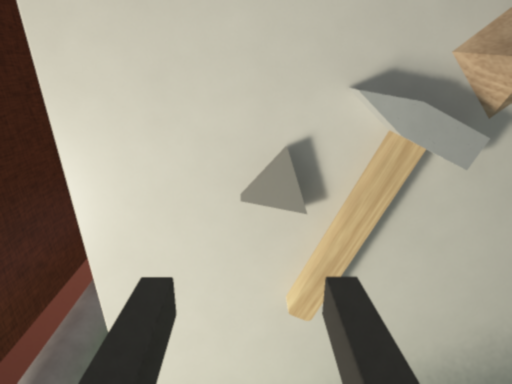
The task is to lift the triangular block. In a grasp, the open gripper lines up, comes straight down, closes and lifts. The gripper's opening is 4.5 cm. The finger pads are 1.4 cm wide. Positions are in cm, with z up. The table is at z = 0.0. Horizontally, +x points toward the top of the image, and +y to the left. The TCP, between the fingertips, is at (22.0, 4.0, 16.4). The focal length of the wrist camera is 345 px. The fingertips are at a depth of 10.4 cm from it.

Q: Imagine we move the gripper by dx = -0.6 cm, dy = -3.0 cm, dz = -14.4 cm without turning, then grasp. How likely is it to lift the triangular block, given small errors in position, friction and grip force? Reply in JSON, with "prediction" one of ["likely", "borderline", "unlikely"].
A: {"prediction": "unlikely"}

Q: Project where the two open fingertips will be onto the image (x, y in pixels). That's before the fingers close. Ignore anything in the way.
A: (260, 172) and (324, 173)

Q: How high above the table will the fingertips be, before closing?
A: 2.1 cm

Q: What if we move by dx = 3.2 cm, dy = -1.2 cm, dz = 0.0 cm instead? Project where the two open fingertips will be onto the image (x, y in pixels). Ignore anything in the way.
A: (208, 196) and (374, 196)

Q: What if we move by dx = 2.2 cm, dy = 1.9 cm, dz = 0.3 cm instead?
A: (94, 235) and (260, 235)
